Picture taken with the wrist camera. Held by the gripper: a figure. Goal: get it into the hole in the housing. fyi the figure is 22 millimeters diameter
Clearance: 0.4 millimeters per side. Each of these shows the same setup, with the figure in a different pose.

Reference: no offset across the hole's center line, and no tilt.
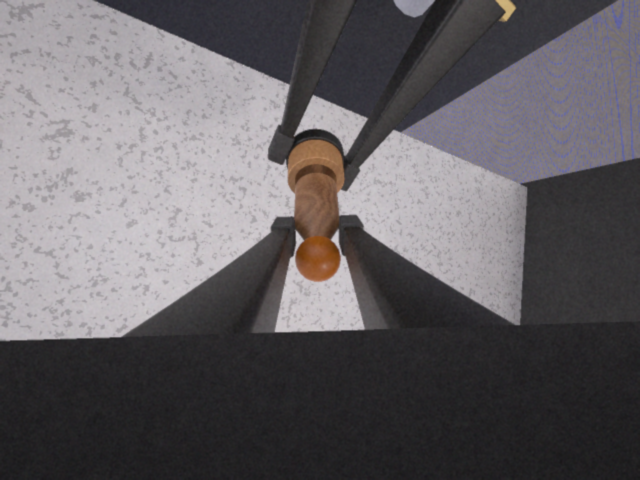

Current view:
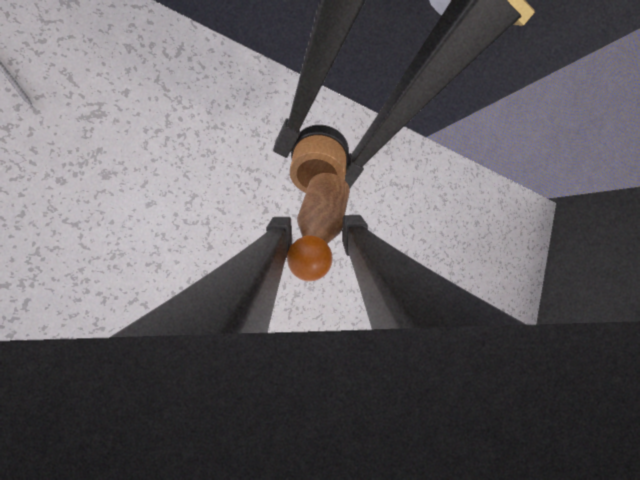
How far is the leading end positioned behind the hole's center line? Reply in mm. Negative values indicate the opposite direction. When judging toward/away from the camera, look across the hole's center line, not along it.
-1.1

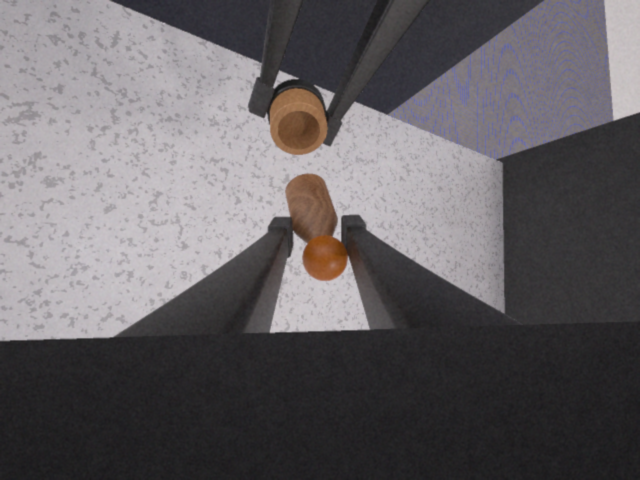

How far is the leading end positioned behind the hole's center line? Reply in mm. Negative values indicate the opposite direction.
16.8

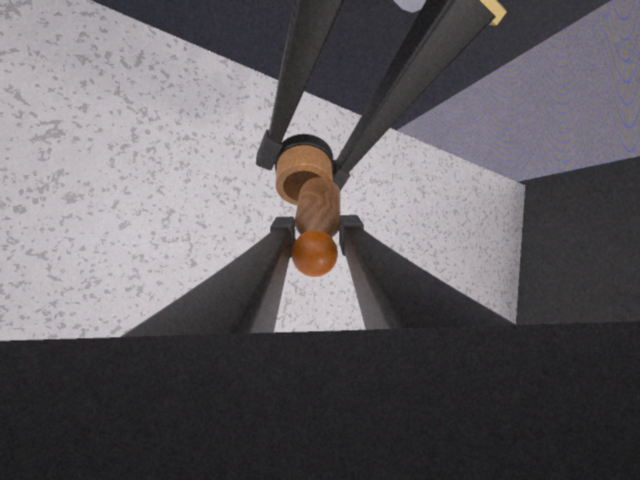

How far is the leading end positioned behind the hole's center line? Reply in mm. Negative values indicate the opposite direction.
3.3

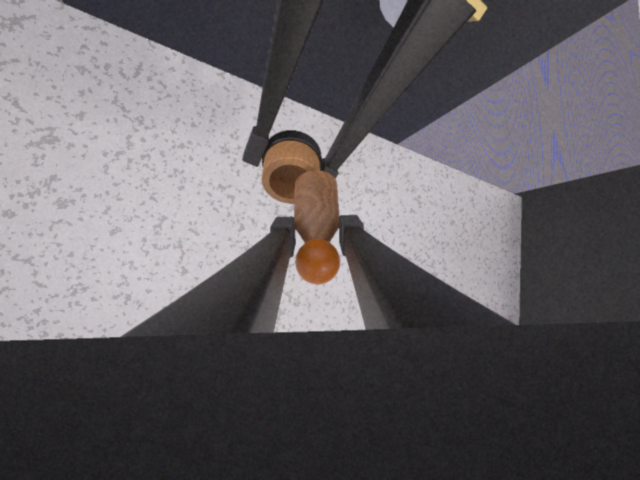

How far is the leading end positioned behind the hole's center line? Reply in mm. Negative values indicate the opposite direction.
-1.6

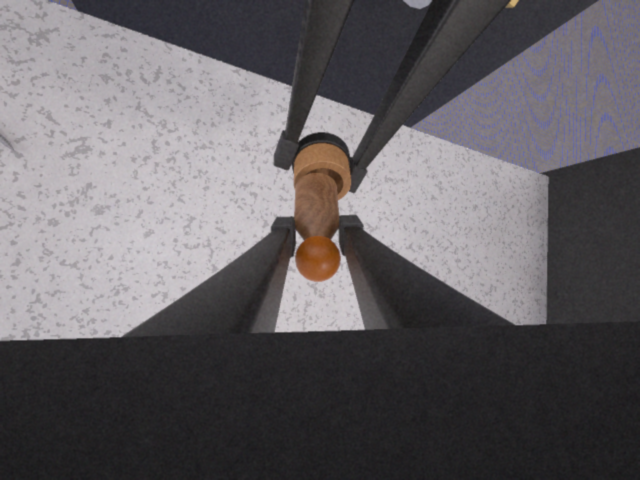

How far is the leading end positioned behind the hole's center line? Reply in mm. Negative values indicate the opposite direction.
-0.5

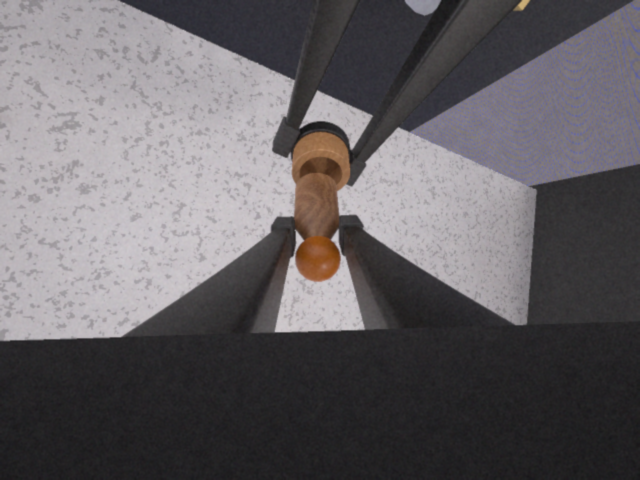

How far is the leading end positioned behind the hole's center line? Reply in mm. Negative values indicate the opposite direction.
4.5

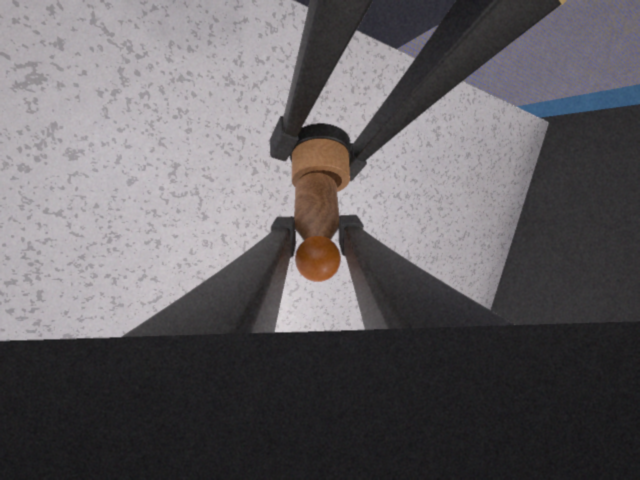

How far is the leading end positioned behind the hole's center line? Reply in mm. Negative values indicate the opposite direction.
1.0
